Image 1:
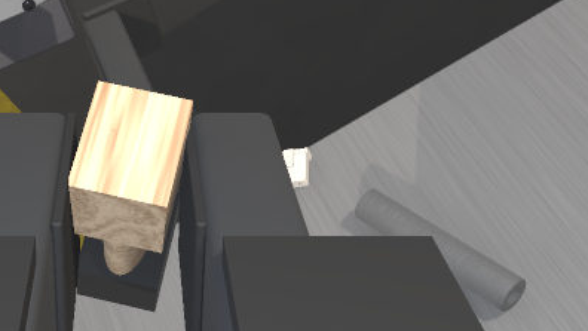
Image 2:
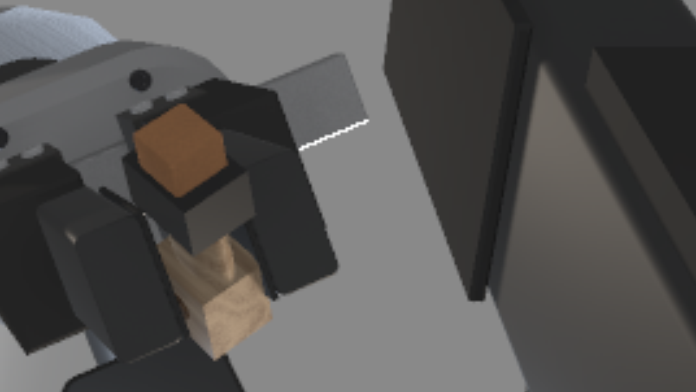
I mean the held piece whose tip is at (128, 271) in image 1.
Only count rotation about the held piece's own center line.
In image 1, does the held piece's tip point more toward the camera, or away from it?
away
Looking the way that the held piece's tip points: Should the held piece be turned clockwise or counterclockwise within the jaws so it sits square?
counterclockwise
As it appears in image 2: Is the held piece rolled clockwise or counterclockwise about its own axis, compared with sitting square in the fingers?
counterclockwise
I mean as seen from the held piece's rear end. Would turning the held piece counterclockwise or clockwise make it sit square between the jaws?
counterclockwise
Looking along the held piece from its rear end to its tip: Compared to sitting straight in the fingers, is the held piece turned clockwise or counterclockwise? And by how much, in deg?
clockwise, 14°
